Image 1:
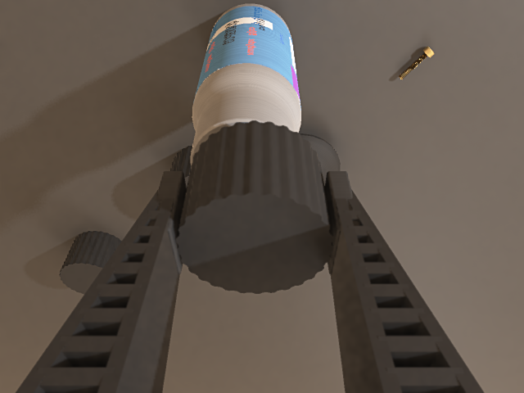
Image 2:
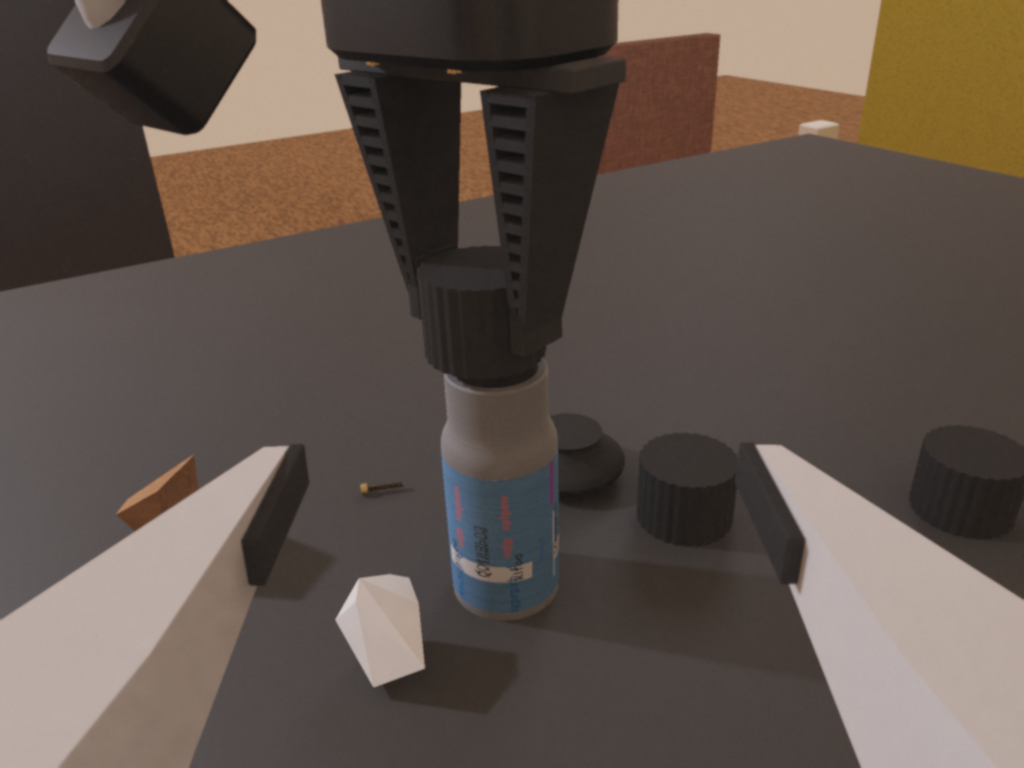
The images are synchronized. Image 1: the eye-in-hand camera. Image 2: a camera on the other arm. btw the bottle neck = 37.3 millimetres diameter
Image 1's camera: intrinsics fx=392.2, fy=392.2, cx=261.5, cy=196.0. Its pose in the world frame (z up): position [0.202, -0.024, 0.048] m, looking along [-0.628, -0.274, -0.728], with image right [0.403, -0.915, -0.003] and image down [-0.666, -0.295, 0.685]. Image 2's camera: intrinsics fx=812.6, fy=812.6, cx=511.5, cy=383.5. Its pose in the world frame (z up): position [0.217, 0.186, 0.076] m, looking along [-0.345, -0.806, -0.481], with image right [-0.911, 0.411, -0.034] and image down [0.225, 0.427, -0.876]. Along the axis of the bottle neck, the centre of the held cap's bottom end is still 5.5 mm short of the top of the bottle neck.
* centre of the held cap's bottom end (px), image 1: [256, 176]
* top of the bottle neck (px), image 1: [244, 166]
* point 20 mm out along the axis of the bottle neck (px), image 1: [241, 207]
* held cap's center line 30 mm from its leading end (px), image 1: [255, 245]
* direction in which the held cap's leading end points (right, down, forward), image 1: [0.00, -0.69, 0.73]
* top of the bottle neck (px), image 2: [495, 367]
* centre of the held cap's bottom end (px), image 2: [485, 350]
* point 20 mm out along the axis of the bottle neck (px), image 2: [493, 316]
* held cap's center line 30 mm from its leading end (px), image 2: [481, 271]
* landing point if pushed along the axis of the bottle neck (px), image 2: [486, 364]
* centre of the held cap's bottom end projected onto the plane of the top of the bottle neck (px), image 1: [256, 165]

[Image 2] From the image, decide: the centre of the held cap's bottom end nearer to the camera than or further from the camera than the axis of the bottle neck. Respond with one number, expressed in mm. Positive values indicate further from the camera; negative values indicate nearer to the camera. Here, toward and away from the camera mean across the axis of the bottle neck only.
2.8

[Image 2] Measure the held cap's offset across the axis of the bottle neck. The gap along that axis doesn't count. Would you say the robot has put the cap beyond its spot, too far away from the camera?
Yes

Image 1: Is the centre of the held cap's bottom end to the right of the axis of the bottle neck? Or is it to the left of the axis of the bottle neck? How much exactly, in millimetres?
right, 4.2 mm

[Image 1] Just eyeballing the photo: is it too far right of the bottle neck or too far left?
It's too far right.
